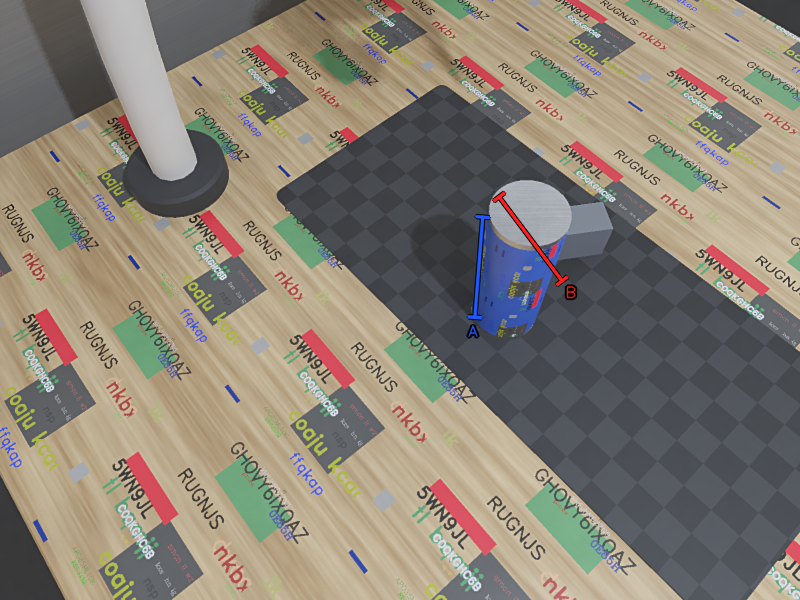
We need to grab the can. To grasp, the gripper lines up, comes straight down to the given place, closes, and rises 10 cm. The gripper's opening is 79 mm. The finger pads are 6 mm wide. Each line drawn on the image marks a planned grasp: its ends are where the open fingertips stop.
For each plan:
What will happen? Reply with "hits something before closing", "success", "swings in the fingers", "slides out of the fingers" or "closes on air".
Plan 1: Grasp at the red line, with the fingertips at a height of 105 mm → success
